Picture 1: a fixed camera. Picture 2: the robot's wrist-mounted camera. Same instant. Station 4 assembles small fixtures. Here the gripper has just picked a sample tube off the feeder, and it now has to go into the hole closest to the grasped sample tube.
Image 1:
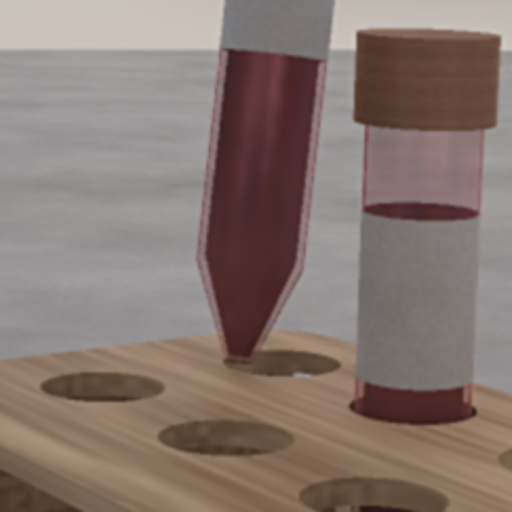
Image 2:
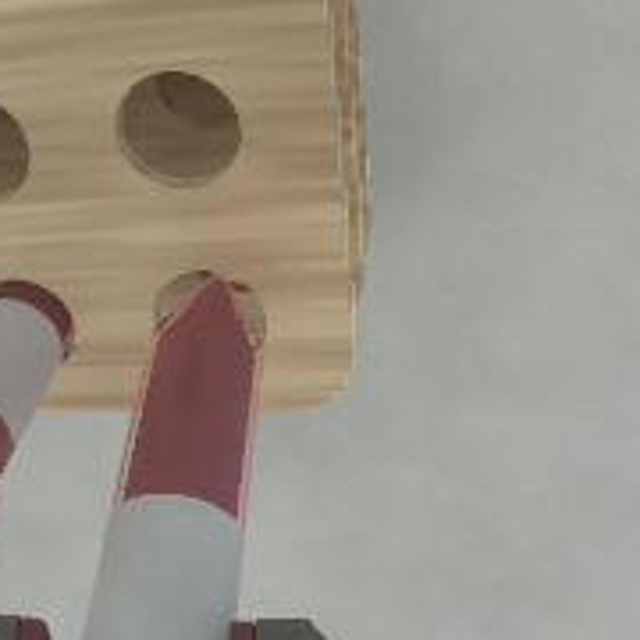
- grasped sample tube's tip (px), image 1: (238, 361)
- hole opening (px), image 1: (281, 363)
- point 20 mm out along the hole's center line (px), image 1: (286, 210)
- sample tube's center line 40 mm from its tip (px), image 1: (274, 51)
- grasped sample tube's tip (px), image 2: (217, 286)
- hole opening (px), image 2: (209, 320)
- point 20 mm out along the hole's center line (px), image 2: (176, 414)
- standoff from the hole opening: 0.4 mm
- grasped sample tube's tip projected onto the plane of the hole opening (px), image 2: (218, 284)
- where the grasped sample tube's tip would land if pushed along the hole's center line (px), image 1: (238, 364)
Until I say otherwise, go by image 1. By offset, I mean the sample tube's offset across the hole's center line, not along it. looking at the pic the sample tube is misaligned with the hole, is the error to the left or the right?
to the left
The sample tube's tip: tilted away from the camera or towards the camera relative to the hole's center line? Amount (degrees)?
towards, 7.2°
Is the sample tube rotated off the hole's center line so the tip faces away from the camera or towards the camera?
towards
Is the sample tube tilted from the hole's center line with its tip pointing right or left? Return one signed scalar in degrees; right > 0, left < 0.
-4.9
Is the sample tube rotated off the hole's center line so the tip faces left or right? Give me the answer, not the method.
left
